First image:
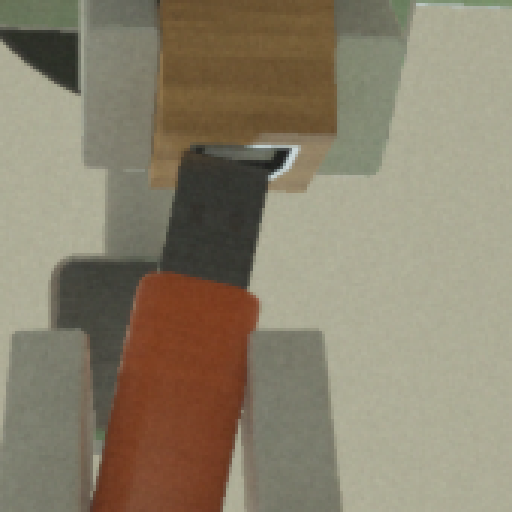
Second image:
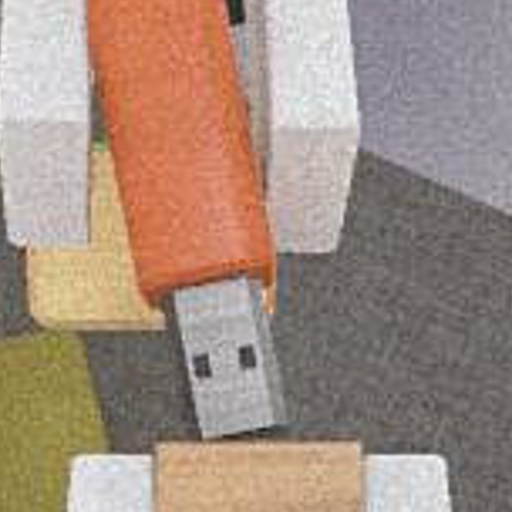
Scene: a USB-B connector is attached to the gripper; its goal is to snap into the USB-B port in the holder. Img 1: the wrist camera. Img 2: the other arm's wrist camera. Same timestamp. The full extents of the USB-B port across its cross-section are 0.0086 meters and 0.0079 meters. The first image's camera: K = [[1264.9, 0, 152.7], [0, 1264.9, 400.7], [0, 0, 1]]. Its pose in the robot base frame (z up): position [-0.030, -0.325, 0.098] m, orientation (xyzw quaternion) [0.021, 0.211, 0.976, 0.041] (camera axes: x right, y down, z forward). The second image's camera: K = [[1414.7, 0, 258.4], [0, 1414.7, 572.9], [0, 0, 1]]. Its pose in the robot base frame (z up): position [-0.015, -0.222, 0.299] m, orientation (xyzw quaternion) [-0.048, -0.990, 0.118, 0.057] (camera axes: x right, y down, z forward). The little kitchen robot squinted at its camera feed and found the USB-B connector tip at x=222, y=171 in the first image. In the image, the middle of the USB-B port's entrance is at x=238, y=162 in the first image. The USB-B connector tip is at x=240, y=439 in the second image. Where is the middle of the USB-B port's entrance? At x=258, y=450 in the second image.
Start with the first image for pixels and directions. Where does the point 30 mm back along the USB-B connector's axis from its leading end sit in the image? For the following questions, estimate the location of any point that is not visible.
x=158, y=493
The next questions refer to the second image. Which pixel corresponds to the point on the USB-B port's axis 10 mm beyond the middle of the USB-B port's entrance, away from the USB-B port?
x=258, y=323
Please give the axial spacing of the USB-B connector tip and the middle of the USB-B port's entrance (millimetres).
0.9 mm
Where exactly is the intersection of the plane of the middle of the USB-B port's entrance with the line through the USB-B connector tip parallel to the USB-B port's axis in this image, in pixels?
x=240, y=450
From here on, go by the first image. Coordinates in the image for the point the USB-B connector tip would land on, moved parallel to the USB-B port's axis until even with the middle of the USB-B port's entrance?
x=222, y=162
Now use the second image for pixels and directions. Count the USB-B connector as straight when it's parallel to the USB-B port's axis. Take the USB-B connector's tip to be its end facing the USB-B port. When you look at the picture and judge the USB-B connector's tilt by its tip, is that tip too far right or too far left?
The tip is too far right.
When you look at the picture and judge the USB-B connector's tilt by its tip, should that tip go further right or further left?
The tip should go further left.
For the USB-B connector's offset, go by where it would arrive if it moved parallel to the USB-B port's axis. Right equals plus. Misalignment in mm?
-1.5 mm
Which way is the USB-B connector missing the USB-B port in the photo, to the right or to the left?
It's missing it to the left.
